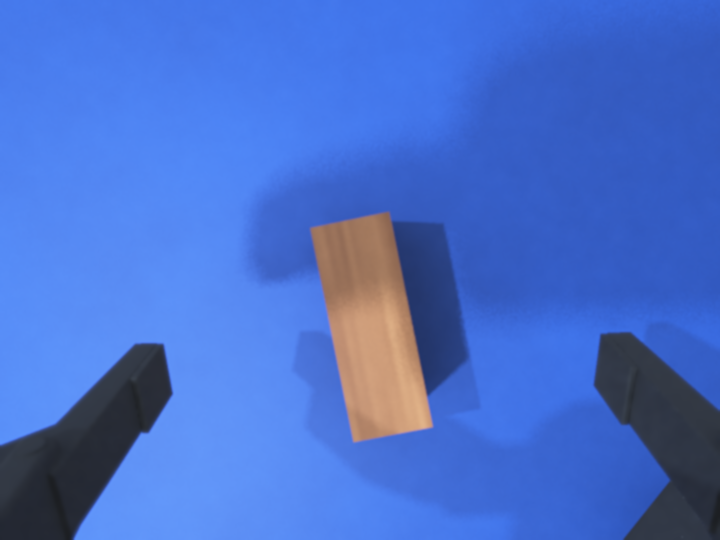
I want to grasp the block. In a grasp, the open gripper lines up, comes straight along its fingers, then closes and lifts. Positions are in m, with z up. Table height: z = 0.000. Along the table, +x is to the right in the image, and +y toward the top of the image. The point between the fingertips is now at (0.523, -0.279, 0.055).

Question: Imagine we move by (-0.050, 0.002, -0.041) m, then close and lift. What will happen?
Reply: A finger hits the block on the way in.

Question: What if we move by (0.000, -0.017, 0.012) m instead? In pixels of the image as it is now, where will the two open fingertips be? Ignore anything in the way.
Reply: (150, 450) and (616, 443)
